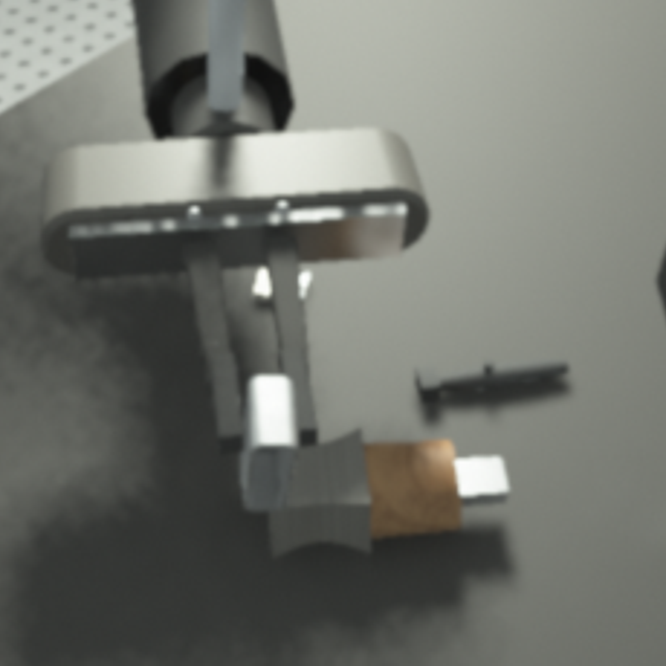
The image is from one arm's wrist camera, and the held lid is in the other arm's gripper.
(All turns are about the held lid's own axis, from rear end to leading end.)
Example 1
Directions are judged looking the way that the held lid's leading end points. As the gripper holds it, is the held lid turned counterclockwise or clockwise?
Counterclockwise
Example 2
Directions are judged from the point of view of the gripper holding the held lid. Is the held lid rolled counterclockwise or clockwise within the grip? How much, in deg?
5 degrees counterclockwise
